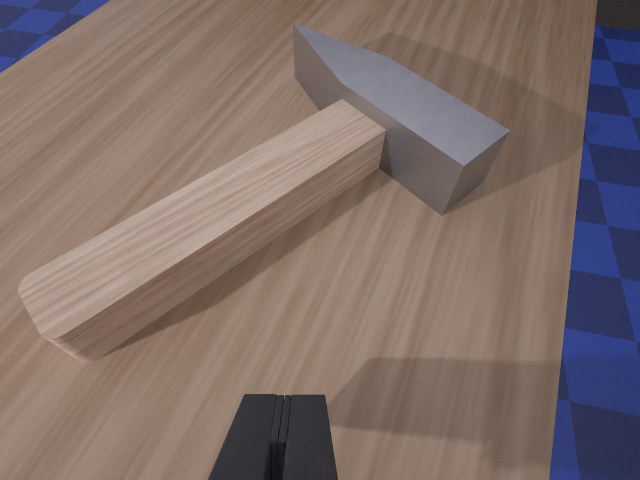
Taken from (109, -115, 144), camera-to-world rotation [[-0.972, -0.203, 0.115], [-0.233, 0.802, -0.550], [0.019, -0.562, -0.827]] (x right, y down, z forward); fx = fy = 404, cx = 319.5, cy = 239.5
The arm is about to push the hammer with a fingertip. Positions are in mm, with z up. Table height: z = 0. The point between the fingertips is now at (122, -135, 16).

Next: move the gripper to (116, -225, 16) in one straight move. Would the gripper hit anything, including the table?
No.

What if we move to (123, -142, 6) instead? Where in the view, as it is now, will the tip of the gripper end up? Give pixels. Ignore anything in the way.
(289, 406)

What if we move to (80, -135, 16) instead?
(427, 458)

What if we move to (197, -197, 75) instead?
(79, 79)

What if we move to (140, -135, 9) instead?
(231, 410)

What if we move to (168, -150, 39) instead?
(136, 307)
